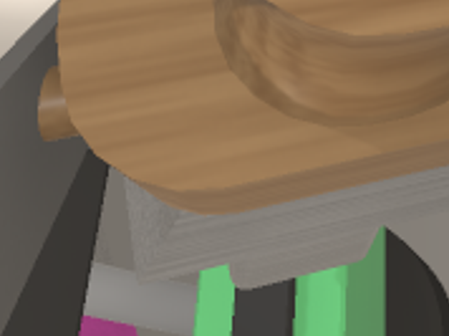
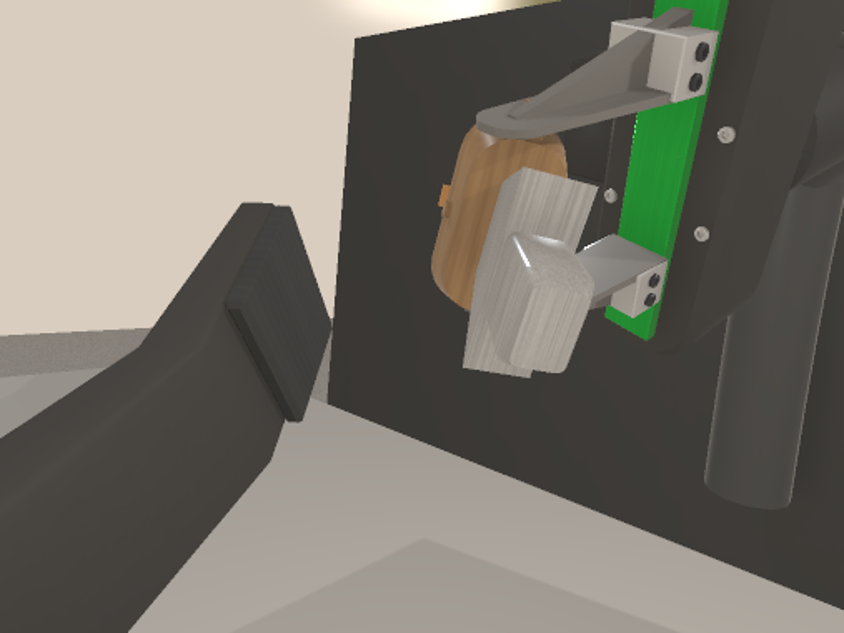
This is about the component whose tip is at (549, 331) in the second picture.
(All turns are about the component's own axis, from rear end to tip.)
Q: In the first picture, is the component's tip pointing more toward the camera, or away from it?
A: away
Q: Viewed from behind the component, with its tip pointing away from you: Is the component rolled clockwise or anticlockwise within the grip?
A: anticlockwise
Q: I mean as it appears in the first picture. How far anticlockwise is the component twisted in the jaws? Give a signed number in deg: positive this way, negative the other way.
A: 16
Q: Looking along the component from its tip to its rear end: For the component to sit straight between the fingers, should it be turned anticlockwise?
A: yes
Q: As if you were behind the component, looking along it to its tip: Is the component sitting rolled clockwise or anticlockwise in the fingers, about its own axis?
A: anticlockwise
